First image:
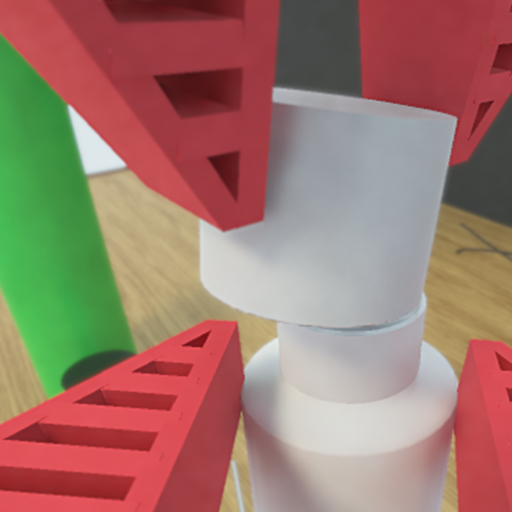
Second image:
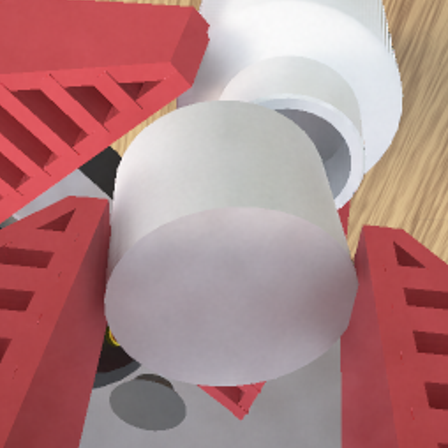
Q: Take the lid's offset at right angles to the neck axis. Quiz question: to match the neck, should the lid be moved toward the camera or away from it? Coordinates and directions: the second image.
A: Toward it

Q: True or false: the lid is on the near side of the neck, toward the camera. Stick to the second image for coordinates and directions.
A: False

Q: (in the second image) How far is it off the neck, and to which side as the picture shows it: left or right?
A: 9 mm to the left

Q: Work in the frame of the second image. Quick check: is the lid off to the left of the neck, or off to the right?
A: It's off to the left.

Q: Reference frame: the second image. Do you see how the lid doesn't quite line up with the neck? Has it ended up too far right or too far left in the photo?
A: It's ended up too far left.

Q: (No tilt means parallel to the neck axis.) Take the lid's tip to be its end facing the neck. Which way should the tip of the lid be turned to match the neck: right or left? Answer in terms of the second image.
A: Right
